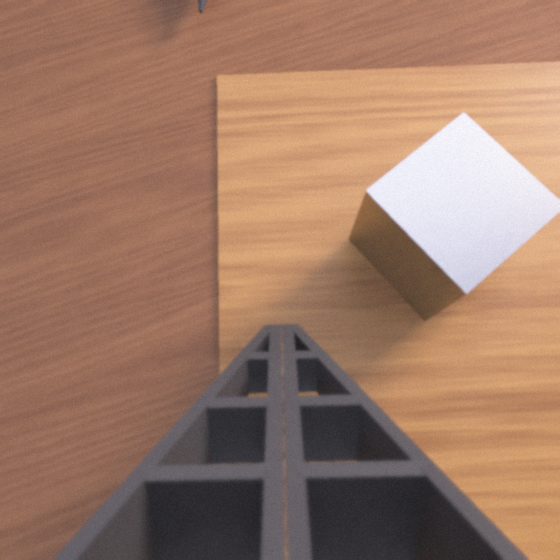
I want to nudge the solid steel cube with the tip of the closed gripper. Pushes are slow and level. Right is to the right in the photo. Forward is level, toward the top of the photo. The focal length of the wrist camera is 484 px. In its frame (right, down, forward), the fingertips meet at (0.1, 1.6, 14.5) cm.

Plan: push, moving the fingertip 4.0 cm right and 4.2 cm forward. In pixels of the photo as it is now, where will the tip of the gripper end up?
(406, 203)

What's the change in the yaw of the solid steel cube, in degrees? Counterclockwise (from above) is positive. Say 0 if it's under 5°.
-15

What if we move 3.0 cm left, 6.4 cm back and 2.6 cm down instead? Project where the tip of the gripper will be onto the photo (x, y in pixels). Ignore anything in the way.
(188, 546)
